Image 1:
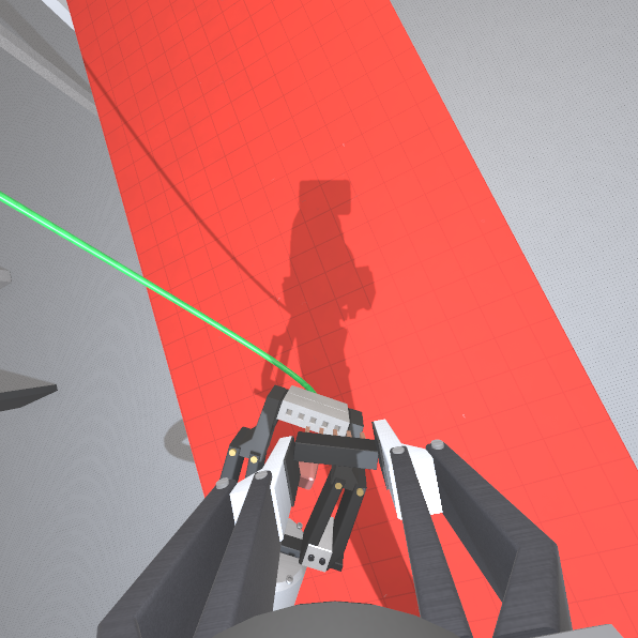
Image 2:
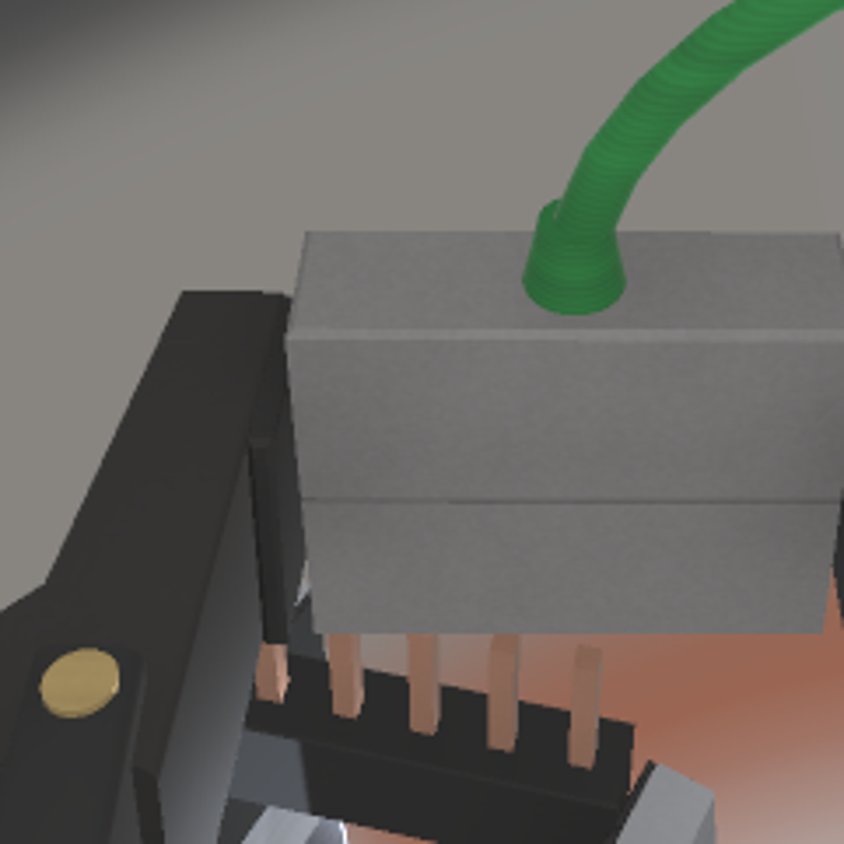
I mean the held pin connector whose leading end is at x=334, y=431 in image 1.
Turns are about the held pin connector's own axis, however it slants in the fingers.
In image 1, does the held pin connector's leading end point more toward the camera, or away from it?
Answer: Away
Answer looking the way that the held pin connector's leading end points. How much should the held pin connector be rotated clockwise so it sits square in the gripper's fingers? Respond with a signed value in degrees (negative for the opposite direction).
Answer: -17.1
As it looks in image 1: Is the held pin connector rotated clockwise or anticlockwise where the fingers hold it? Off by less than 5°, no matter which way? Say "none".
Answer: Clockwise
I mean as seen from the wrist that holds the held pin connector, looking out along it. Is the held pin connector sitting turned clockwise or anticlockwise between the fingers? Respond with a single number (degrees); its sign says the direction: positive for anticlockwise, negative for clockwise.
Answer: -17.1
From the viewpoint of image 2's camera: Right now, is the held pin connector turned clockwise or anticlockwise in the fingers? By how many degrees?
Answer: Anticlockwise, 17.1°
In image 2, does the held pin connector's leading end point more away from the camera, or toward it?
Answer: Toward
